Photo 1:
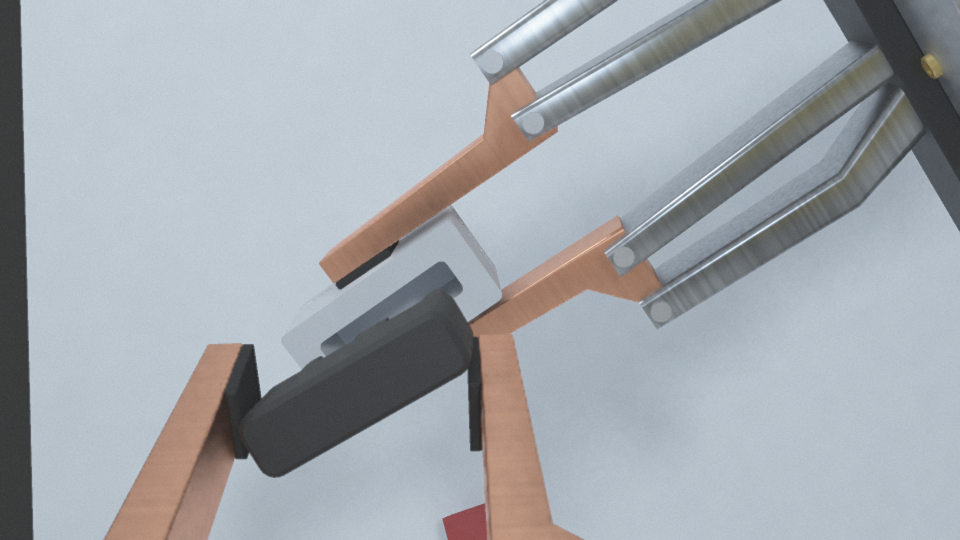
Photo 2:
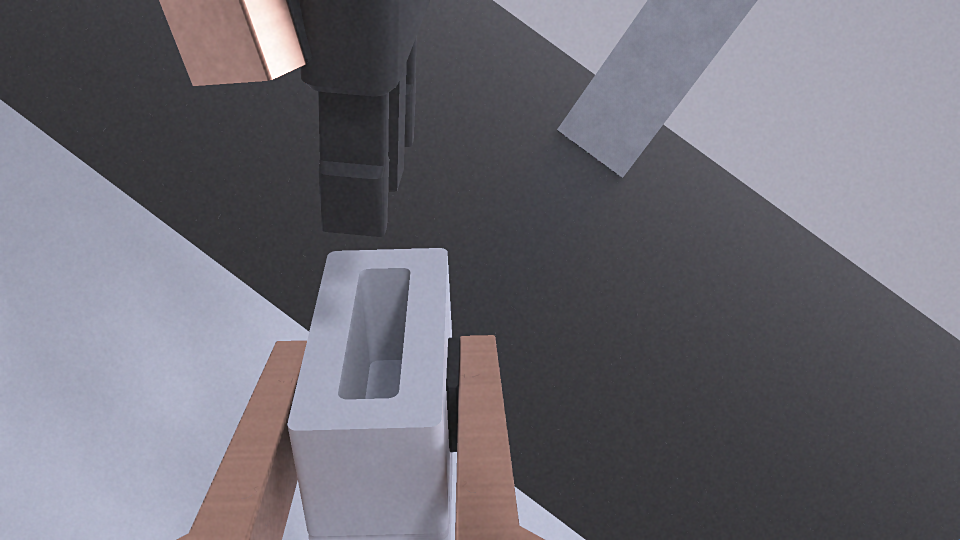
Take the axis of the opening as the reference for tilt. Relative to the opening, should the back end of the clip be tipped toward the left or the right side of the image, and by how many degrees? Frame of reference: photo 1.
Toward the right side, 4 degrees
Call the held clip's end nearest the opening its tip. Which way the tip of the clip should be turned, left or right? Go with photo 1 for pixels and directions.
It should be turned to the left.
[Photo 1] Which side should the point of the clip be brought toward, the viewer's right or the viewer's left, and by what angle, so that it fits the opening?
The viewer's left, 4°
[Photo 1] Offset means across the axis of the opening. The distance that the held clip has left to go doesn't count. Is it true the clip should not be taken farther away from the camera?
No
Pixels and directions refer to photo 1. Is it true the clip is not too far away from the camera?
Yes
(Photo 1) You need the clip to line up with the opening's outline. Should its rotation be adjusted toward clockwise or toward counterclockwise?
It should be adjusted toward counterclockwise.
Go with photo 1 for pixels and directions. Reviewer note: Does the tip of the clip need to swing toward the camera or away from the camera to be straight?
The tip needs to swing 3° toward the camera.
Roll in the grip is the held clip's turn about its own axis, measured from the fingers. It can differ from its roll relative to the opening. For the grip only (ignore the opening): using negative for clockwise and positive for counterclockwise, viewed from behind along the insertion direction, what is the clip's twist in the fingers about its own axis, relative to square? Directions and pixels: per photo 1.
29°
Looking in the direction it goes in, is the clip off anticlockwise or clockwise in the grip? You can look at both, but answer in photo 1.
anticlockwise
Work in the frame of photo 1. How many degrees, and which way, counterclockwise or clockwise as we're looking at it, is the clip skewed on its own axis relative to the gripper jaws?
29 degrees counterclockwise
